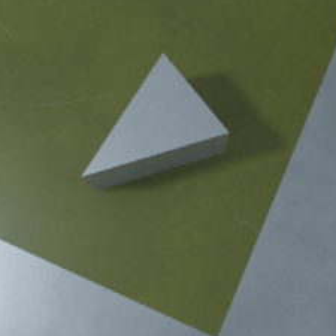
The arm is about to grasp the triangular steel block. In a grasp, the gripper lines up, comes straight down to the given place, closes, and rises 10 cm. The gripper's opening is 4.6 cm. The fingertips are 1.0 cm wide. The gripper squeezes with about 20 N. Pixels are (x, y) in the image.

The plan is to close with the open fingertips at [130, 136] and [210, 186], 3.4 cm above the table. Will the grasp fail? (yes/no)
yes
